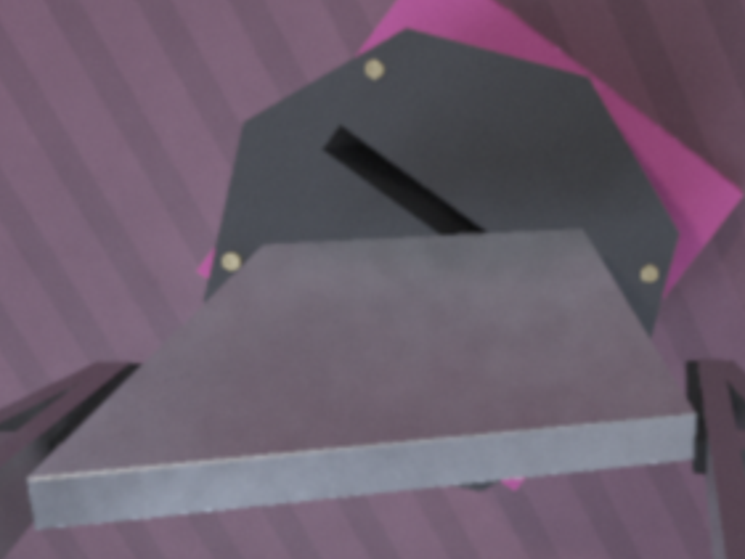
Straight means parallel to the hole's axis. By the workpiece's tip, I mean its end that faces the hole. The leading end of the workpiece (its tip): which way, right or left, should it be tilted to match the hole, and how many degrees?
Right, 8°

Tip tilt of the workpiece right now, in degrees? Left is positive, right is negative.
+8°

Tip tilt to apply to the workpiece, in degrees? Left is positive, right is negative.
-8°

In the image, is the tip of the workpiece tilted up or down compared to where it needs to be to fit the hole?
up

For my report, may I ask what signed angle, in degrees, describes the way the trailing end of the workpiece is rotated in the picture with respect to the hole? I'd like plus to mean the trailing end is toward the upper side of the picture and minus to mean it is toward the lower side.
-4°

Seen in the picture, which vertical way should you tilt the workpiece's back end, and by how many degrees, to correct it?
Up, 4°

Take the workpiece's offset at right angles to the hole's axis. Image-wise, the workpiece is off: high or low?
Low

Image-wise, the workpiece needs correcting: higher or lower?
Higher

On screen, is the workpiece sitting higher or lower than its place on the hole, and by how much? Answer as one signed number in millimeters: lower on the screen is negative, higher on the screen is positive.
-2.8 mm

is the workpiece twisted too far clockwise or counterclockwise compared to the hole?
counterclockwise

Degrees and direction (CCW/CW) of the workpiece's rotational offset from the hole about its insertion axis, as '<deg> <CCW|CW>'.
38 CCW

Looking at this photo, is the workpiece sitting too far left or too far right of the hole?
It's sitting too far left.

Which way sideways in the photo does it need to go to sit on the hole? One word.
right
